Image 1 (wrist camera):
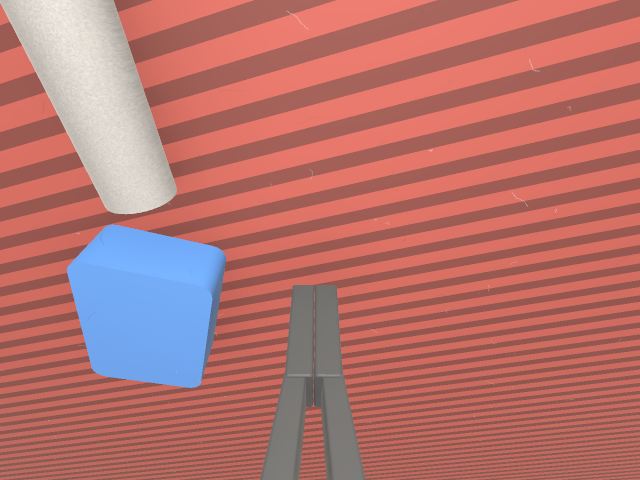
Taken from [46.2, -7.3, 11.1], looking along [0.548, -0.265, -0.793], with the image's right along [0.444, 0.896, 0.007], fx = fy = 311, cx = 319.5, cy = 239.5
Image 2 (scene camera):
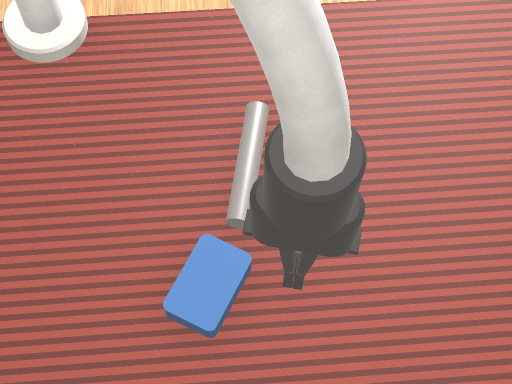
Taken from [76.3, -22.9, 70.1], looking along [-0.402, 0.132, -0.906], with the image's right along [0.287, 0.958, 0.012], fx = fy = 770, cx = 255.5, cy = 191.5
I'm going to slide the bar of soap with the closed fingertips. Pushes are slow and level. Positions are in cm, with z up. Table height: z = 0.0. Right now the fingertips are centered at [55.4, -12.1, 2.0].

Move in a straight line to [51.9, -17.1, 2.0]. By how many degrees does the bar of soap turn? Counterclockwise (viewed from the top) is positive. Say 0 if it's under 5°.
23

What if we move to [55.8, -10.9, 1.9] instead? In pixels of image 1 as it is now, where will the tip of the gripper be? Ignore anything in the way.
[342, 296]

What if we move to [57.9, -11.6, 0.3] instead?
[345, 301]

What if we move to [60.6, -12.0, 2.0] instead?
[359, 360]

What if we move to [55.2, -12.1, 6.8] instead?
[309, 416]

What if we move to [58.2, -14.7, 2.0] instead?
[294, 350]

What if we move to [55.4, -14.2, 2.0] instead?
[272, 315]

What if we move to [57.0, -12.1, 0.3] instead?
[328, 295]
